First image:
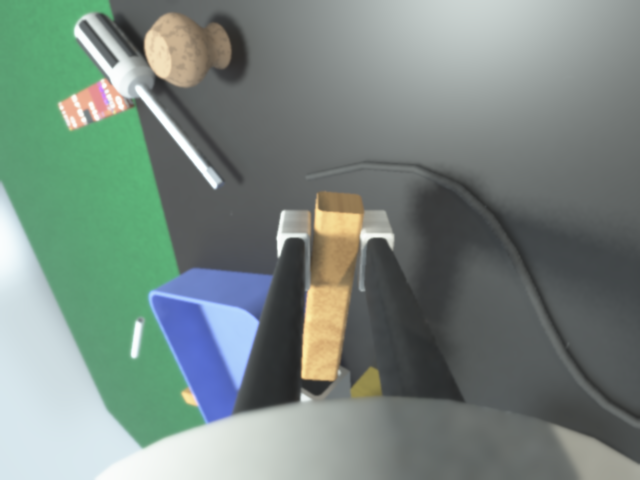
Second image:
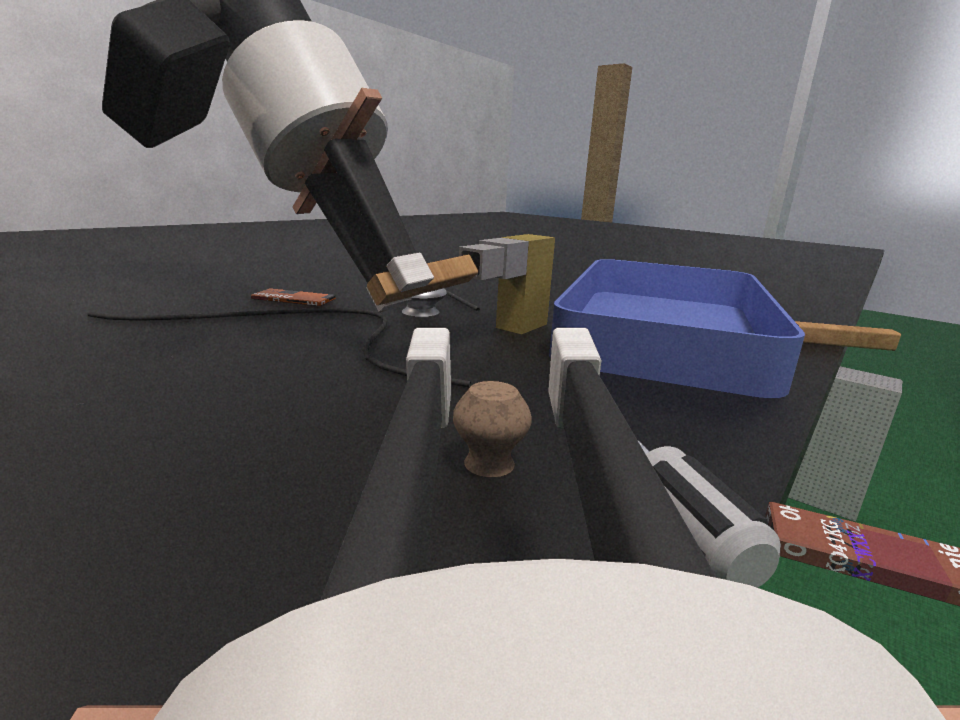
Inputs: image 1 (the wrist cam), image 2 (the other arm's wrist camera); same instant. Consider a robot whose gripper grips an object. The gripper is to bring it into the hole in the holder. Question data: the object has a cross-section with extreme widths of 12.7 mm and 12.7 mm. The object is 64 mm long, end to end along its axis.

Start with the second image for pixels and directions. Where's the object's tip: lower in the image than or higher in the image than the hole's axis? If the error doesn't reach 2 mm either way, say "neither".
lower

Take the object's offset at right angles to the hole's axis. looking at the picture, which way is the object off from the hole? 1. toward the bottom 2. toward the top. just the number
1

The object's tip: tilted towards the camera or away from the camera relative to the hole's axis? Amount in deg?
towards, 9°

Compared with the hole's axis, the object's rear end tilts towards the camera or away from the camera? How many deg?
away, 9°

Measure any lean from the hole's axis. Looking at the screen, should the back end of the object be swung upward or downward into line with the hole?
upward
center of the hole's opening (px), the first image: (315, 375)
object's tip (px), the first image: (319, 365)
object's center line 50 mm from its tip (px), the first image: (334, 246)
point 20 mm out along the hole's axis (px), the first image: (311, 332)
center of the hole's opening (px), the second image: (470, 263)
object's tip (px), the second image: (468, 268)
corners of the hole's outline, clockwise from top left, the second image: (461, 249), (480, 252), (479, 276), (460, 273)
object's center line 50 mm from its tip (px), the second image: (399, 284)
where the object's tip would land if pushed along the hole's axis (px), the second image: (470, 268)
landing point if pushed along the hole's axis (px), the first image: (319, 370)

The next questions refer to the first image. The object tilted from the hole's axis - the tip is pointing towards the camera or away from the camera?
away

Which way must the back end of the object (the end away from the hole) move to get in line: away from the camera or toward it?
Away from the camera
